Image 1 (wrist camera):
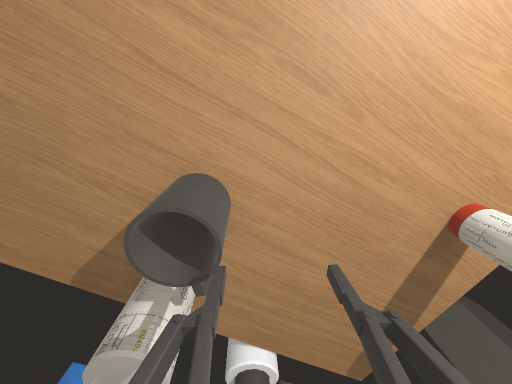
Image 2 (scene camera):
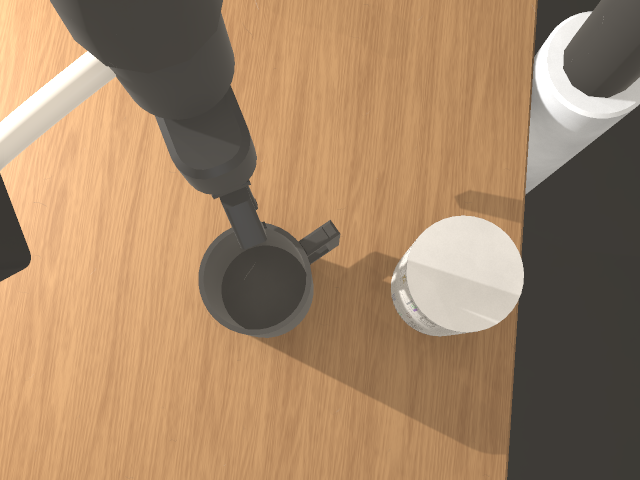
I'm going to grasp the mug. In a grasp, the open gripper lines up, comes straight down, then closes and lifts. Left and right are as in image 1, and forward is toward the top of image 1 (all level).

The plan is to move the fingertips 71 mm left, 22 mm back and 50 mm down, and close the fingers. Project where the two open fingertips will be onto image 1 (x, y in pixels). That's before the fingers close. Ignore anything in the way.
[162, 254] and [239, 253]

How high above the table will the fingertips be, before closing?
48 mm

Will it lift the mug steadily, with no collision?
Yes

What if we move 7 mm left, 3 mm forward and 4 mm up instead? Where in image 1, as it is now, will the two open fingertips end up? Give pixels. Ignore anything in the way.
[215, 272] and [320, 271]

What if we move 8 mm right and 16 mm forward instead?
[236, 253] and [340, 253]

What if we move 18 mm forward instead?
[224, 252] and [330, 251]

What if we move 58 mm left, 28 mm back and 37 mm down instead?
[172, 267] and [252, 266]

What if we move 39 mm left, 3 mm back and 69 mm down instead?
[197, 227] and [269, 227]

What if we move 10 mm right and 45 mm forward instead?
[237, 218] and [350, 218]

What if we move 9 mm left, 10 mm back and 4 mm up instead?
[214, 286] and [315, 284]

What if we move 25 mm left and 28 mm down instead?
[200, 249] and [288, 248]
